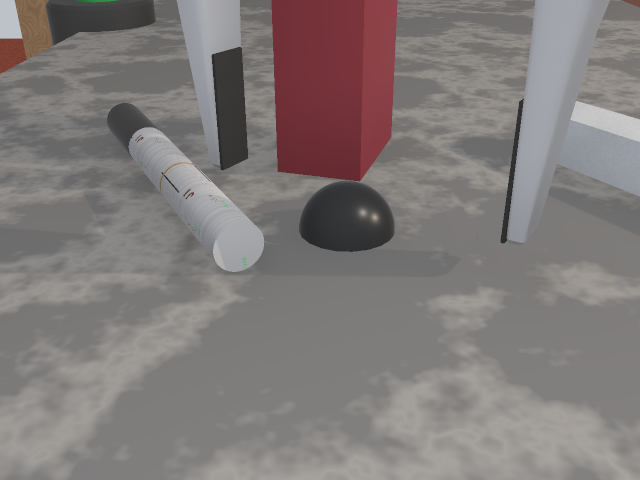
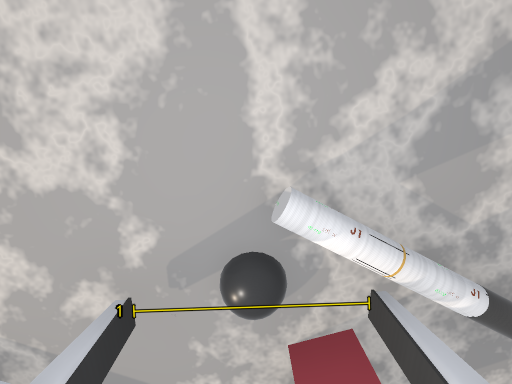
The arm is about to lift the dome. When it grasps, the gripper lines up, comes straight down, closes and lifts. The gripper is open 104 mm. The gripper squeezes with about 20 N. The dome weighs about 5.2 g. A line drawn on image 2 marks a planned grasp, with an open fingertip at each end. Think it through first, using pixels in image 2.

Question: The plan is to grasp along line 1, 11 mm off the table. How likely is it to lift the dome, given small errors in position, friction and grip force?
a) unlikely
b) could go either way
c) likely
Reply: Open fingertips: (133, 311) and (369, 303)
Way in: clear.
The fingers overlap it by 6 mm from their tips.
They meet a corner or a slope.
That's too steep for friction to hold.
Answer: a
